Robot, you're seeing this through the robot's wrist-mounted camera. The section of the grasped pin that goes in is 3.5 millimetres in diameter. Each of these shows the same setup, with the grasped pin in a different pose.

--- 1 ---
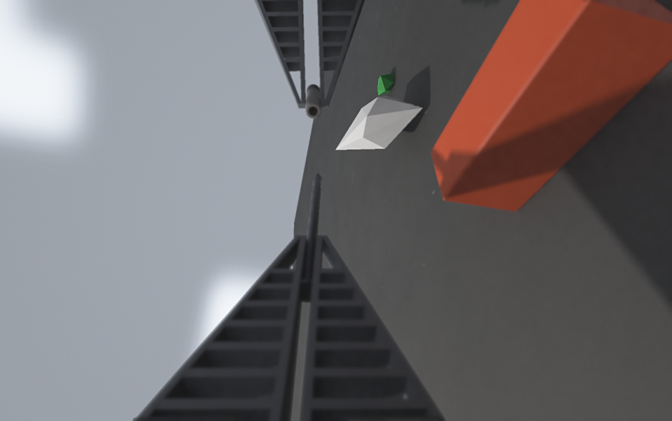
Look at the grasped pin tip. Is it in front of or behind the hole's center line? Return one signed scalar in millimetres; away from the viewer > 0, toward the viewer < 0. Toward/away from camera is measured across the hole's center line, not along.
+27

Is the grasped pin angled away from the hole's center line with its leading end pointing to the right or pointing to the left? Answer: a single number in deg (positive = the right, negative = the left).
+3.0

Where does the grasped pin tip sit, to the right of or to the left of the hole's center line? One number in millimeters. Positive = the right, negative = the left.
+2

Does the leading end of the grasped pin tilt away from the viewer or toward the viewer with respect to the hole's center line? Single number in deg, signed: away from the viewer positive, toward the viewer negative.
-0.1

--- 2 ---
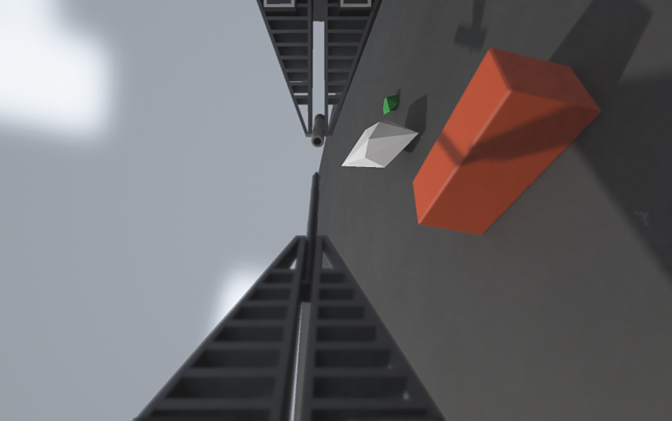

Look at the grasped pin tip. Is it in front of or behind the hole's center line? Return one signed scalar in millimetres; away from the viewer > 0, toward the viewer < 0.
+7

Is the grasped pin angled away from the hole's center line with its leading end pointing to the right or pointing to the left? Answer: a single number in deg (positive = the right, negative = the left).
-0.7

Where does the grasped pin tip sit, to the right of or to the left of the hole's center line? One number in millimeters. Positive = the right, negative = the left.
+1

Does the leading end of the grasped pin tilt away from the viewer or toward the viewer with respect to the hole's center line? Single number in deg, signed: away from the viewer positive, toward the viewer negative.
-0.5

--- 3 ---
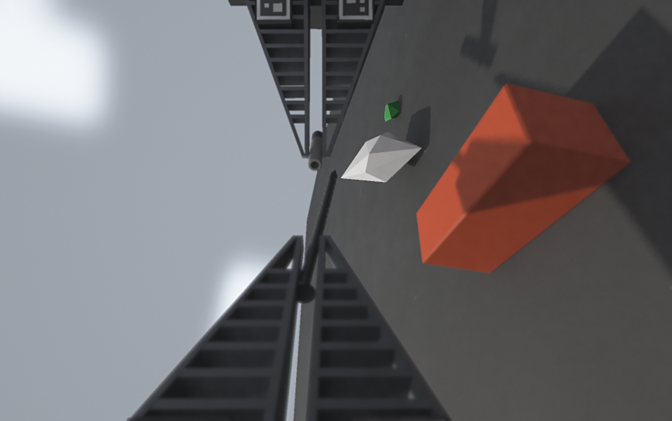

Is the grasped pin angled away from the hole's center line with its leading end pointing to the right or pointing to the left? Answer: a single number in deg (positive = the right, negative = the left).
+7.2

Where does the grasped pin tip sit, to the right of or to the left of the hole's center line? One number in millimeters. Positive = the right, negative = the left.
+9

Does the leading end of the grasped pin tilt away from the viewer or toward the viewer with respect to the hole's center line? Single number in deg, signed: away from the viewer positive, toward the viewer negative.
-0.7

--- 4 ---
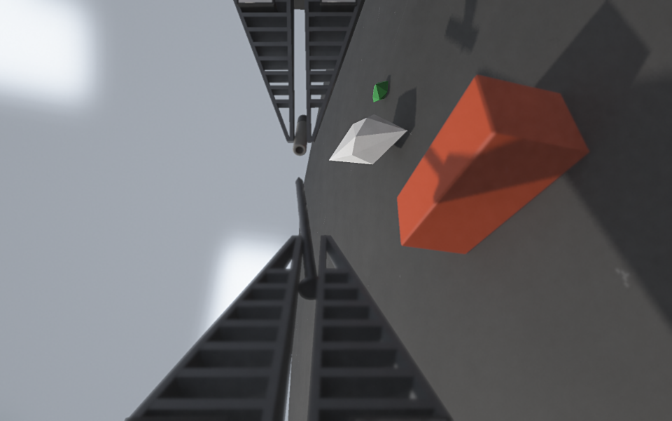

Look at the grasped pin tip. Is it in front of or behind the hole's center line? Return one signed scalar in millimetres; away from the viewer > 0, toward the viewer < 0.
+7

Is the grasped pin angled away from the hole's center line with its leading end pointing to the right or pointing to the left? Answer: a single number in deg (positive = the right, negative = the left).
-5.8

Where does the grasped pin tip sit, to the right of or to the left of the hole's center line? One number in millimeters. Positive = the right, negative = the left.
+1

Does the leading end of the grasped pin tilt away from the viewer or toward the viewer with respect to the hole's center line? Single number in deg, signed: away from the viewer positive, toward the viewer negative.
+8.6

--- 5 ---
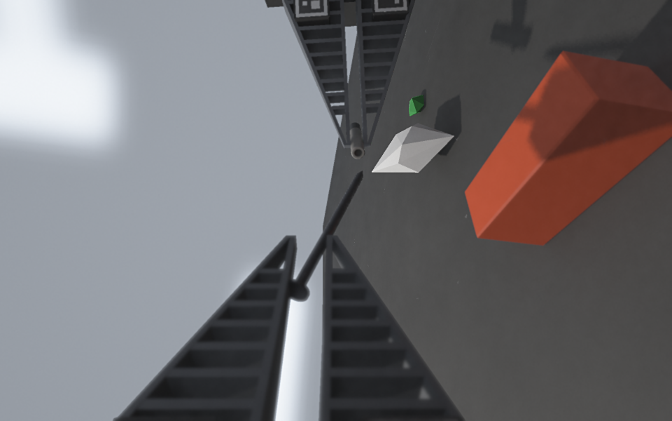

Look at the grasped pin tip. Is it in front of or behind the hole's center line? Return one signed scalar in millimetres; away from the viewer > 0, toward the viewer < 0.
+3

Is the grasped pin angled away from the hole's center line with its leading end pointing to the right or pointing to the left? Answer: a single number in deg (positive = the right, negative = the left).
+18.3

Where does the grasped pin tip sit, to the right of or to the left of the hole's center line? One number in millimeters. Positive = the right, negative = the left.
+1
